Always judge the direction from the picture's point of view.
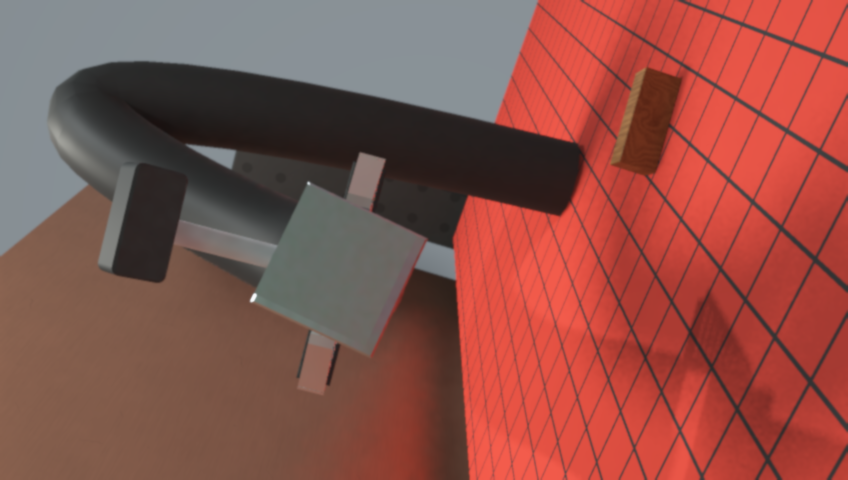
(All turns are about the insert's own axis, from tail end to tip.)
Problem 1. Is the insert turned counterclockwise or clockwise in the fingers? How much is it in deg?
Clockwise, 10.8 degrees
